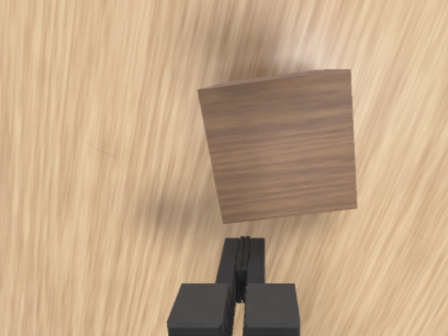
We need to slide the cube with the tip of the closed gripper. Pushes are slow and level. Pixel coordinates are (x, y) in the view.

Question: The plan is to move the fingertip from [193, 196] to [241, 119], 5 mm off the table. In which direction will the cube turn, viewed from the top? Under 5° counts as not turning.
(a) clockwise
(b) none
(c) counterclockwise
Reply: a
